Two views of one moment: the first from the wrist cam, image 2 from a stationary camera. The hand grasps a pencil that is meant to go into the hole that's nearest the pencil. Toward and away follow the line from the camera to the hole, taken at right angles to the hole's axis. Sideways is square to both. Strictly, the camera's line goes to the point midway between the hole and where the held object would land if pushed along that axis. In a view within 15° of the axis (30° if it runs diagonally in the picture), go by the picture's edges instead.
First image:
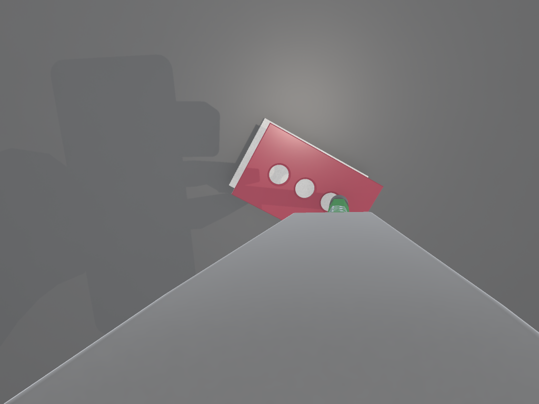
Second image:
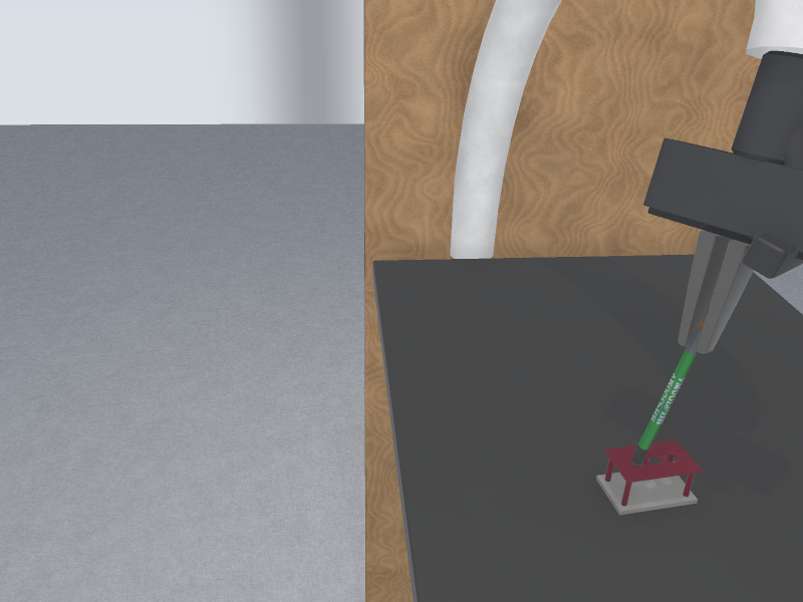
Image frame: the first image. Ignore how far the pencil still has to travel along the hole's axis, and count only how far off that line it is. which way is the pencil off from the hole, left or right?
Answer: right
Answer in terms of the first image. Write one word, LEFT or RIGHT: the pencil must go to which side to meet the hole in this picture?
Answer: LEFT
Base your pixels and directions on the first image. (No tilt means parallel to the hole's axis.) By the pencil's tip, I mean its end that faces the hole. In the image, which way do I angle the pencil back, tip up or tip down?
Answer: Tip up
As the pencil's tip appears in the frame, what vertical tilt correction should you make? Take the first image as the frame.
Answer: Tip tilted up
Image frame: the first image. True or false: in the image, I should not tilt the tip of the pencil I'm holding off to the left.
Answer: False
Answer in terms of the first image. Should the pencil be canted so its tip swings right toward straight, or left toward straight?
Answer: Left
